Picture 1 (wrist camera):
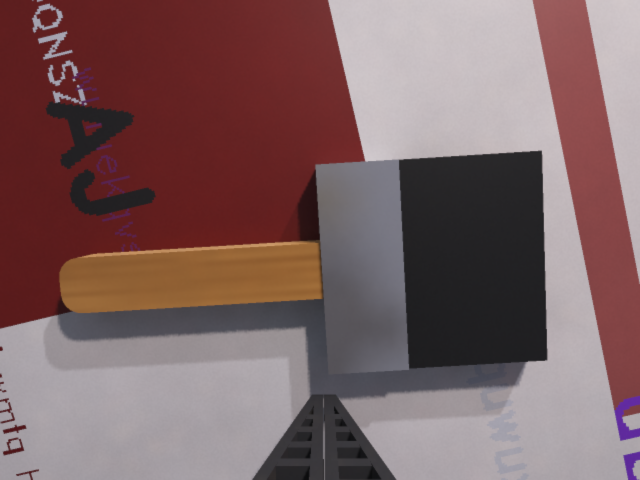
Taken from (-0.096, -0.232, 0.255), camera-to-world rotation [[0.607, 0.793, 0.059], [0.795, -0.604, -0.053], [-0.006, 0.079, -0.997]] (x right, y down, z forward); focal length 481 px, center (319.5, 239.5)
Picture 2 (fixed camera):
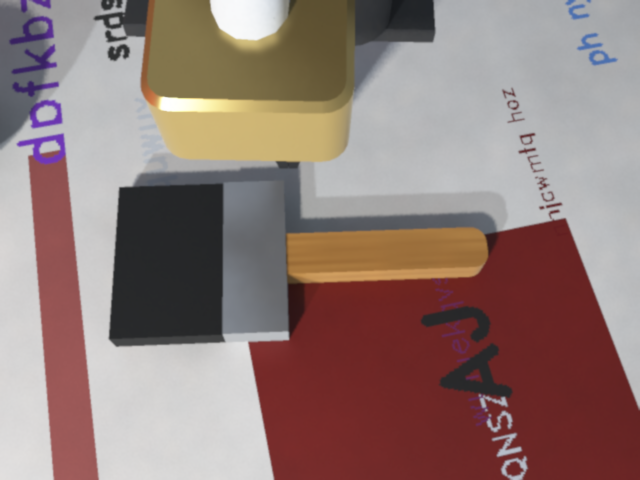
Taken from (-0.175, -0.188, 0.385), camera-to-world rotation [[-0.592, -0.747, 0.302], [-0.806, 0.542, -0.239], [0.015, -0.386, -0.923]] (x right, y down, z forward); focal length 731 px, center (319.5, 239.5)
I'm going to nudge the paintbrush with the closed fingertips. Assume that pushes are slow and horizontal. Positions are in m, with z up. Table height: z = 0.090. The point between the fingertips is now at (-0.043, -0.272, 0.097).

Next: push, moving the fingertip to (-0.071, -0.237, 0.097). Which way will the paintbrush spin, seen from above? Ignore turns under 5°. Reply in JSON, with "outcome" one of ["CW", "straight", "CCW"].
{"outcome": "straight"}

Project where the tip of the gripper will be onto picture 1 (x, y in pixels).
(357, 272)

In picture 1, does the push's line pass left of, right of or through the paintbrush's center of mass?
Through it
